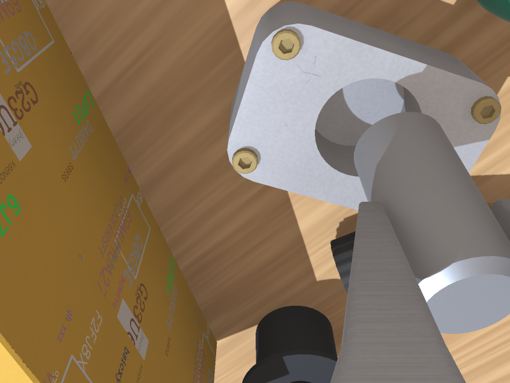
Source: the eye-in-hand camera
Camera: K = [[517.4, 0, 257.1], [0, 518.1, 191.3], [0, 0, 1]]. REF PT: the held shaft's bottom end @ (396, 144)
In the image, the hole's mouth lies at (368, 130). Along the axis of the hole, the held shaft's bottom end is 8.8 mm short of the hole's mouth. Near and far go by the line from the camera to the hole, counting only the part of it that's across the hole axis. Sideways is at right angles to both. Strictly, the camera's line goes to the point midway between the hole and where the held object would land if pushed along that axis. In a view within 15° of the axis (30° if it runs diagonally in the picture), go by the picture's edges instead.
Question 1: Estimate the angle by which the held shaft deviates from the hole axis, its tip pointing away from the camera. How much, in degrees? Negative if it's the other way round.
-12
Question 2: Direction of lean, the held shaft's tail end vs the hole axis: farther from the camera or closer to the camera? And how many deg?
Farther, 12°
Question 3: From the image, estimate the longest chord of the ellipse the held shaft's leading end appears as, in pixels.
75 px
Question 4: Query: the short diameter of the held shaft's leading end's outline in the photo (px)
54 px
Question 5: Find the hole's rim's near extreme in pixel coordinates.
(345, 85)
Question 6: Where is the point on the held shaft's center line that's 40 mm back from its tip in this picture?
(461, 283)
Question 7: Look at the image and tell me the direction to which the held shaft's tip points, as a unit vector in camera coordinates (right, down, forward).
[-0.08, -0.67, 0.74]
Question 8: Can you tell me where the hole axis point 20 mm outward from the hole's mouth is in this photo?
(386, 169)
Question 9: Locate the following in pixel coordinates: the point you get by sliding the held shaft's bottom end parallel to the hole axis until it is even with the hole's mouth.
(387, 129)
